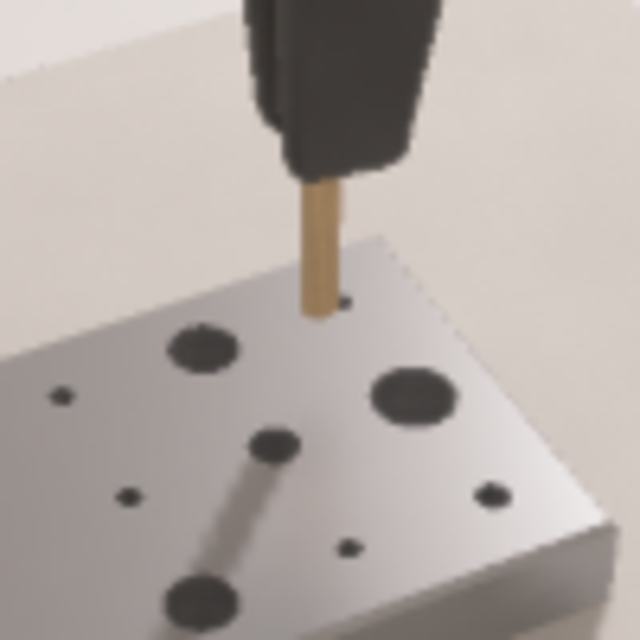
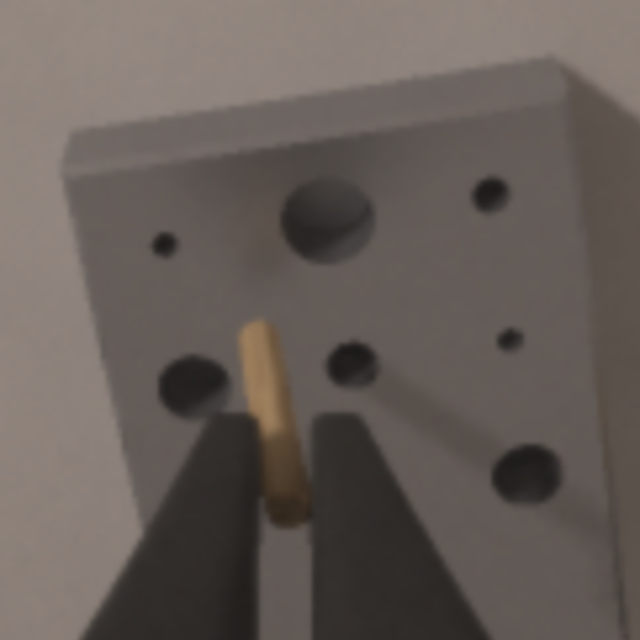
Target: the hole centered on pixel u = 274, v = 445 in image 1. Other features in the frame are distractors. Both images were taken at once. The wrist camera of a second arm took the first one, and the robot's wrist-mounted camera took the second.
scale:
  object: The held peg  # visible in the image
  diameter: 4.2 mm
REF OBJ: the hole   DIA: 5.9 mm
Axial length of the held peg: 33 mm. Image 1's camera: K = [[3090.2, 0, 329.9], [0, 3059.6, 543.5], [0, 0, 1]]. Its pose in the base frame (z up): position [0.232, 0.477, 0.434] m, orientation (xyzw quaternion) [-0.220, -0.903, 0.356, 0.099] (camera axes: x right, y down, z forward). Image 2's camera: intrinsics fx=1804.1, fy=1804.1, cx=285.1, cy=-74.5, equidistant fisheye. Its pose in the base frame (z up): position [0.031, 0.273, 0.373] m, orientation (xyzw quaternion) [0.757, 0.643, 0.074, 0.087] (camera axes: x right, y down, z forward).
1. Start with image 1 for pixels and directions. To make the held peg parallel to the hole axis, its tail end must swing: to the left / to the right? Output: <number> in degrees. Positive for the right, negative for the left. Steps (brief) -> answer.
Tip at [318, 309]
10 mm back along its center line: [320, 246]
If it were straight, that would be at [320, 240]
The difference has a component of 0.2 px to the left
At about 9.36 px/mm, that's 0.2 / 9.36 = 0.0 mm
Its tail end leans asin(0.0 / 10) = 0° that way
Final answer: 0

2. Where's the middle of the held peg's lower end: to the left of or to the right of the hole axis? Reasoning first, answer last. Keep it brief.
Tip at [318, 309], hole at [274, 445]
Gap along the axis ≈ 9.4 mm
Pushed straight in, it lands at [317, 370]
Its miss has a component of 41.3 px to the right
Scale that way ≈ 9.08 px/mm
Offset = 41.3 / 9.08 = 4.5 mm
Final answer: right

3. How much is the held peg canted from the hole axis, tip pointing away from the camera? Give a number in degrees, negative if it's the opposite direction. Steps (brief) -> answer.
Tip at [318, 309]
10 mm back along its center line: [320, 246]
If it were straight, that would be at [320, 240]
The difference has a component of 6.2 px nearer to the camera
At about 6.11 px/mm, that's 6.2 / 6.11 = 1.0 mm
Its tail end leans asin(1.0 / 10) = 6° that way, so its tip points further from the camera
Final answer: 6

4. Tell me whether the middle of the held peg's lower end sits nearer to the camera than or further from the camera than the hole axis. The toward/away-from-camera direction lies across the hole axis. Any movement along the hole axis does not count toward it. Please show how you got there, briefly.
Image 1: tip at [318, 309], hole at [274, 445]
Image 2: tip at [258, 336], hole at [352, 365]
Let g be the gap along the axis, d the offset away from image 1's camera, and s the offset to the right in image 1
s ≈ 4.5 mm
In image 1 it looks 15.1 mm out along the axis: 0.71 g + 0.7 d - 0.01 s = 15.1
In image 2 it looks -9.3 mm across the axis (right is positive): -0.92 d + 0.4 s = -9.3
Solving: g = 9.4 mm, d = 12.1 mm
Final answer: further
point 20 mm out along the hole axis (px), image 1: [276, 310]
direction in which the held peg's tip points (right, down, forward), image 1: [-0.02, 0.61, 0.79]
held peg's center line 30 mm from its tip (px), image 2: [287, 495]
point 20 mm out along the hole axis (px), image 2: [359, 457]
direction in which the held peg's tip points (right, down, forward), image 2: [-0.10, -0.26, 0.96]
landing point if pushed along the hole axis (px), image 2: [260, 298]

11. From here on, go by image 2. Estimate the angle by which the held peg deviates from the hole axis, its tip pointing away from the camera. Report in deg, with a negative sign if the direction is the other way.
-2
